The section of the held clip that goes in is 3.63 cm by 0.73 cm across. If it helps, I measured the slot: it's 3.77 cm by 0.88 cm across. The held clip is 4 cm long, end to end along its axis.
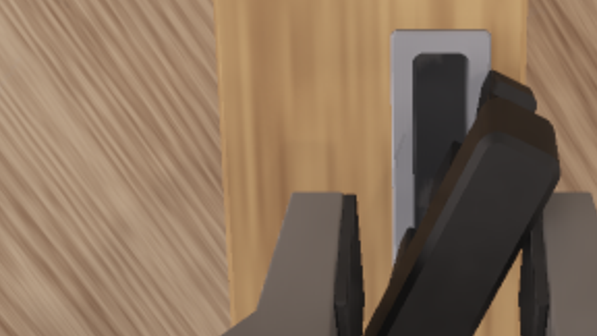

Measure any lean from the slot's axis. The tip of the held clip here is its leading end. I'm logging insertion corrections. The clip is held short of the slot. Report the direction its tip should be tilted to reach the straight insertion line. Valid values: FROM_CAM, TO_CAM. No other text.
TO_CAM

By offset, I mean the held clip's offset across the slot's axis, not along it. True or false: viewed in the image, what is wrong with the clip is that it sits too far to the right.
True

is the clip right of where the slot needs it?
yes

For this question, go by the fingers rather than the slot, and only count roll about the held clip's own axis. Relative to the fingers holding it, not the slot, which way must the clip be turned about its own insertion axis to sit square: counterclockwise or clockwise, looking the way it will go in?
Counterclockwise

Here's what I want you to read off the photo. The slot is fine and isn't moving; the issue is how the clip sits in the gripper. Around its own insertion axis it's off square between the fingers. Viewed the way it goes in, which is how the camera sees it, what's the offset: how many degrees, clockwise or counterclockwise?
26 degrees clockwise

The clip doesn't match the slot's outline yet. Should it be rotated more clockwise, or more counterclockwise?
It should be rotated more counterclockwise.

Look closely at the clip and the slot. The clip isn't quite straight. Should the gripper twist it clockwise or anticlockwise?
anticlockwise

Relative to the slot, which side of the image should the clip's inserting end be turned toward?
Left

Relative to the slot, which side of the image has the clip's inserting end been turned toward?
Right
